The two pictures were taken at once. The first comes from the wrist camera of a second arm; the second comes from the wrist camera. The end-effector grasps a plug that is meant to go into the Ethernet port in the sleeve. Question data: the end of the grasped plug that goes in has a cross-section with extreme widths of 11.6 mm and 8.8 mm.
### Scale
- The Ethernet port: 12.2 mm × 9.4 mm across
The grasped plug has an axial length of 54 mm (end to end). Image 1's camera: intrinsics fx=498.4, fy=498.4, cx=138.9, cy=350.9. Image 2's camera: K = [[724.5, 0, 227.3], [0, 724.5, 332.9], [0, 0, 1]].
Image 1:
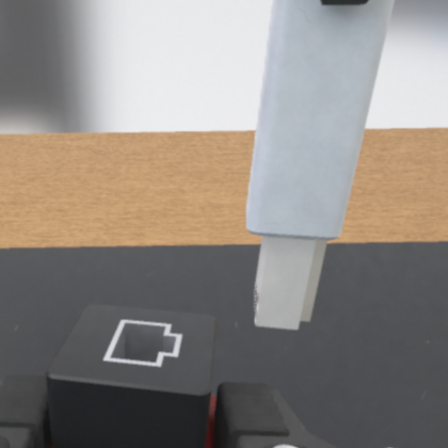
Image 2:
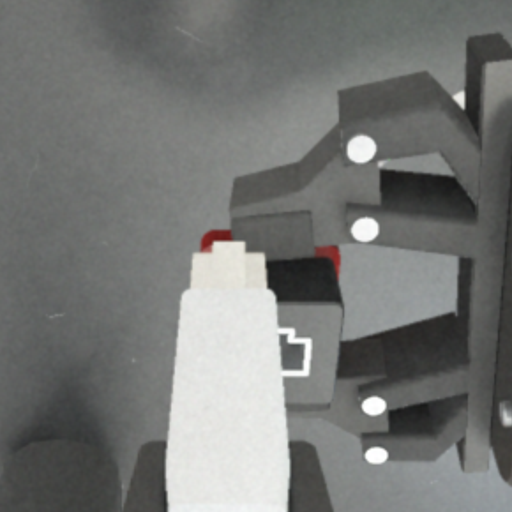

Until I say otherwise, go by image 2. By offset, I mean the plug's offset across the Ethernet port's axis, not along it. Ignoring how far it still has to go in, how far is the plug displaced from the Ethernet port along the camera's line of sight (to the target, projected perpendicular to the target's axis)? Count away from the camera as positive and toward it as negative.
-22 mm
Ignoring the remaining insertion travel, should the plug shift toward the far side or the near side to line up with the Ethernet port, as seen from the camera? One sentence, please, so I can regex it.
It should shift toward the far side.
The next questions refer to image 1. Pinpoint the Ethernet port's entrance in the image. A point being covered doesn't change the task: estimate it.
[139, 341]
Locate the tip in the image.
[274, 313]
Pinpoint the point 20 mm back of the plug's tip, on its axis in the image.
[295, 192]
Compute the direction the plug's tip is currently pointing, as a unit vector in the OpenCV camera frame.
[-0.02, 0.86, 0.51]
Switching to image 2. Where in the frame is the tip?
[228, 269]
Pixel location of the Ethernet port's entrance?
[272, 357]
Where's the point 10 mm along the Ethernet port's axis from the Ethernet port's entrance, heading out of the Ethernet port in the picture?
[275, 392]
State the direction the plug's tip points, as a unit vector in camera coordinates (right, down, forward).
[0.00, -0.61, 0.80]
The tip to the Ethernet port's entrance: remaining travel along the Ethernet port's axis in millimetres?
3 mm
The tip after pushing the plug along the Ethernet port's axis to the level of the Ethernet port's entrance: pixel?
[228, 259]
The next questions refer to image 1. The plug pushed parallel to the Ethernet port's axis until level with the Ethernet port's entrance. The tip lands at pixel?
[271, 330]
